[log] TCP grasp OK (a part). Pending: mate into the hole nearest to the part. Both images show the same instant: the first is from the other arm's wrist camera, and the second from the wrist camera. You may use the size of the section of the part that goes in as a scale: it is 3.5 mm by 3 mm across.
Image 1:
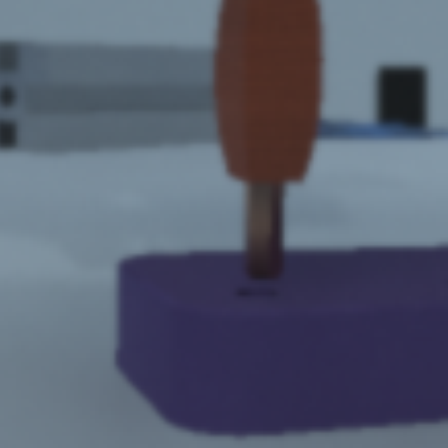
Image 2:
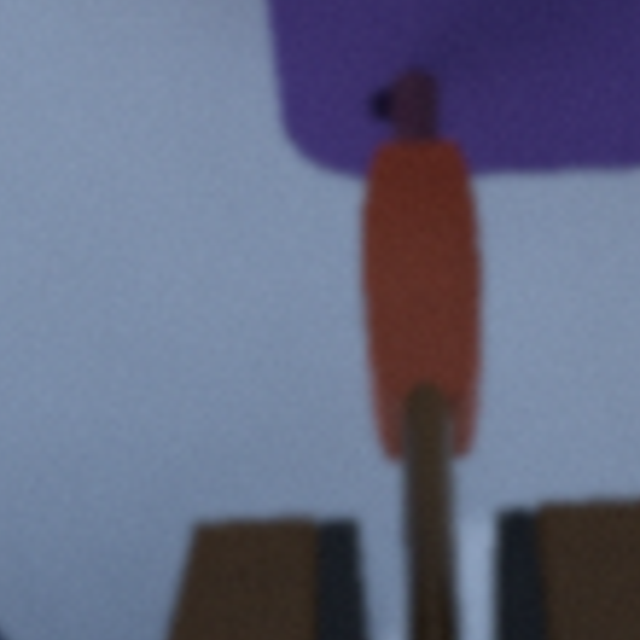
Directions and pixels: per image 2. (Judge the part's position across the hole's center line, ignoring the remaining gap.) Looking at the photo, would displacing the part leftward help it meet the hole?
Yes
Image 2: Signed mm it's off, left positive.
-1.5 mm
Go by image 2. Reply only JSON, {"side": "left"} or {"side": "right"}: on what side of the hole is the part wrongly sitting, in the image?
{"side": "right"}
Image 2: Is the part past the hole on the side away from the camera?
No
